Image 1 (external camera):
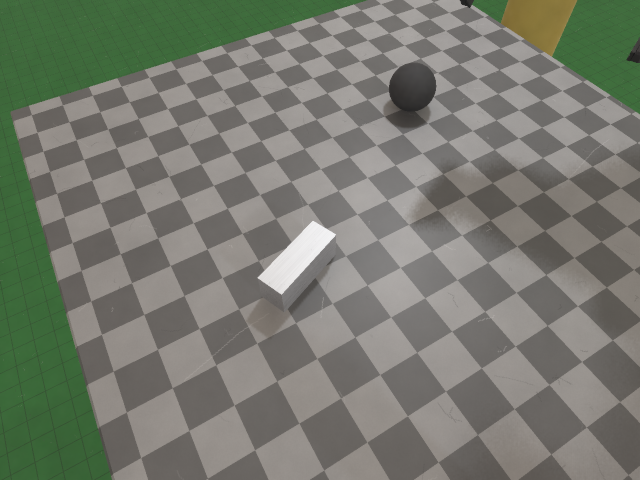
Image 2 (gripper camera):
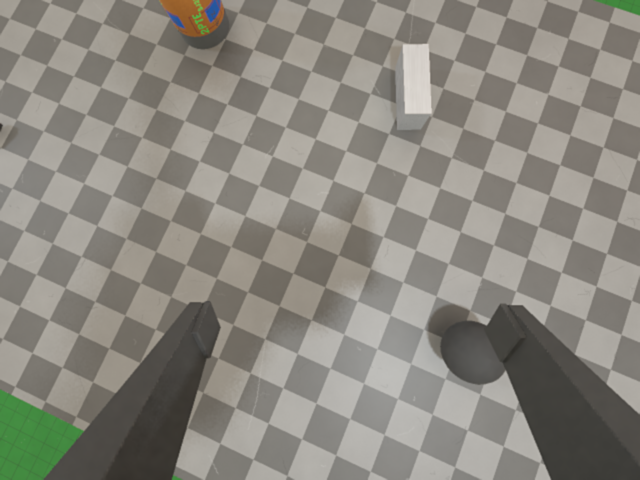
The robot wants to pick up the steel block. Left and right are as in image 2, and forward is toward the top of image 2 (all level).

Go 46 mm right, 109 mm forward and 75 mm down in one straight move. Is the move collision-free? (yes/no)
yes
